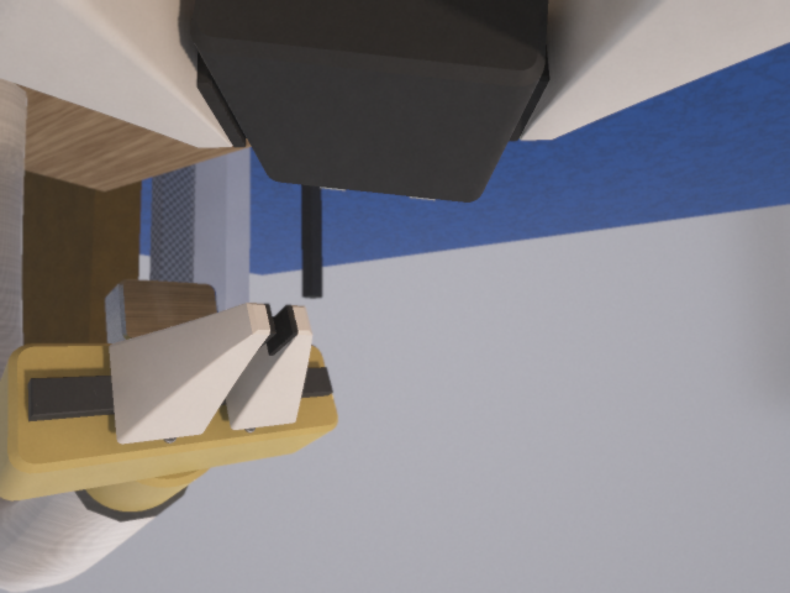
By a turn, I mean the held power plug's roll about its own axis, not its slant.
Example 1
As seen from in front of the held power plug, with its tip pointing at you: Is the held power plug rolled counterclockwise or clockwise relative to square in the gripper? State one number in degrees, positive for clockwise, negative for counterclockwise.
-8
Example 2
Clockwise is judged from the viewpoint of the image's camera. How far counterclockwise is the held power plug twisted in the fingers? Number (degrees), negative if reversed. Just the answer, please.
-8
